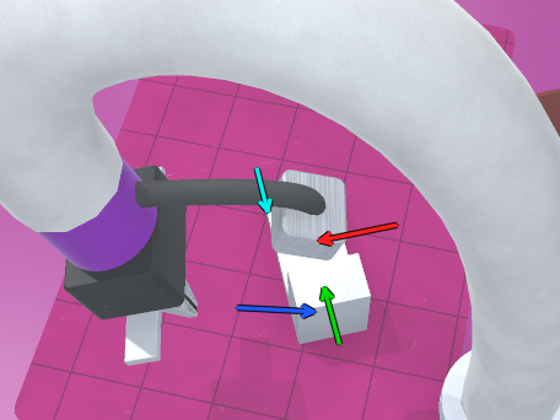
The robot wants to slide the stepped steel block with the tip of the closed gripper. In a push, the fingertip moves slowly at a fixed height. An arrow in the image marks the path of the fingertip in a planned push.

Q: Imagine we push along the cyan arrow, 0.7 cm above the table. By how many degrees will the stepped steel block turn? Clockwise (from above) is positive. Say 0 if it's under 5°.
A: 0
